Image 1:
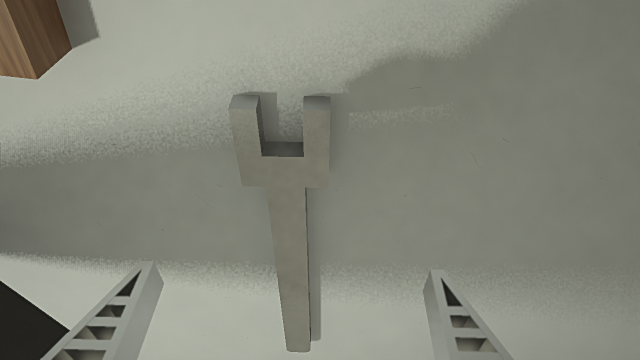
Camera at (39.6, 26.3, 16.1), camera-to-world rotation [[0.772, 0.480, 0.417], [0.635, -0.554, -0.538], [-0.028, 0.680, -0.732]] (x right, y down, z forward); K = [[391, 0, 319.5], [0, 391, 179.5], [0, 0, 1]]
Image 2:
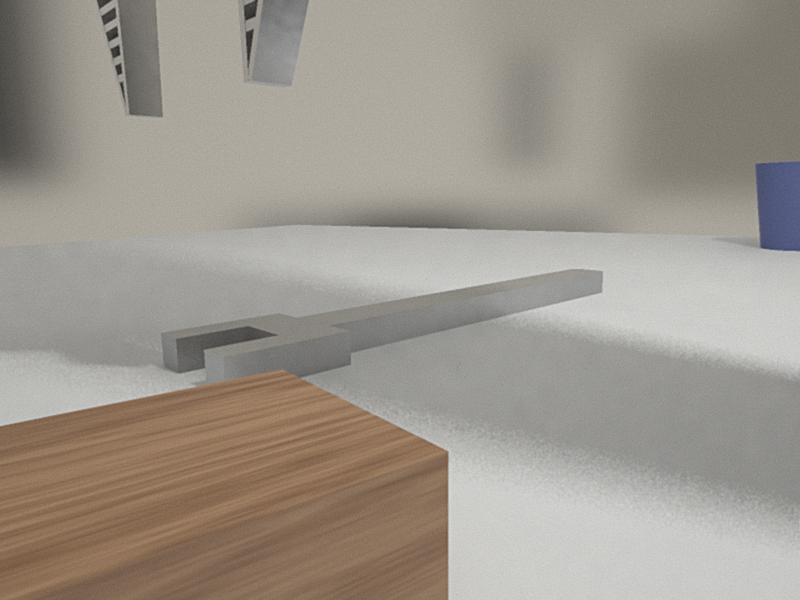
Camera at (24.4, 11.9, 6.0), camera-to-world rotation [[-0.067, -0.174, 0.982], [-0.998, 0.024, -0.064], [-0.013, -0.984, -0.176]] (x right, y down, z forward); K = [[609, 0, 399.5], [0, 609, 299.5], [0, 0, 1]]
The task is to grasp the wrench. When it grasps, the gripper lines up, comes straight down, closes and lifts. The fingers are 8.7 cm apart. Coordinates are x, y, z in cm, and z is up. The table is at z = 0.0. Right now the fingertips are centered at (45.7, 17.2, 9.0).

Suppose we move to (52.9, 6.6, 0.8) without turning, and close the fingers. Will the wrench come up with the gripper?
Yes.

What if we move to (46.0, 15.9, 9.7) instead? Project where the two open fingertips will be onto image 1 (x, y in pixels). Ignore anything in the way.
(143, 310) and (405, 318)

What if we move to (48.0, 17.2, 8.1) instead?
(226, 276) and (463, 283)
